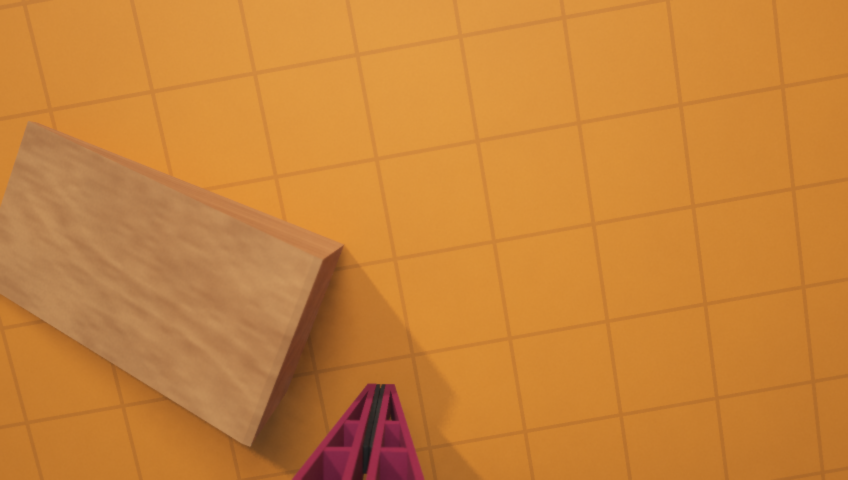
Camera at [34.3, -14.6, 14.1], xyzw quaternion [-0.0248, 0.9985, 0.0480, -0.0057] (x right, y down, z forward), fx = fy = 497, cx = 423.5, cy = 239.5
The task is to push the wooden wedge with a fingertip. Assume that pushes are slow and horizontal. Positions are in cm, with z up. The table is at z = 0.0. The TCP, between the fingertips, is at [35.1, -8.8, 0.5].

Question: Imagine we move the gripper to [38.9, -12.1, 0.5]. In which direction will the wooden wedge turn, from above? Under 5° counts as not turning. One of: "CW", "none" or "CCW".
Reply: CCW

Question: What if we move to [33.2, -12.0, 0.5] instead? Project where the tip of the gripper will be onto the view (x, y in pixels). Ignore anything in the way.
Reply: [455, 288]

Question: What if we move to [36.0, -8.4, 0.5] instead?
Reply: [346, 408]

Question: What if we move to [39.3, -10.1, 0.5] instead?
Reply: [230, 345]

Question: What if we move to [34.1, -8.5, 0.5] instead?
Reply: [413, 407]
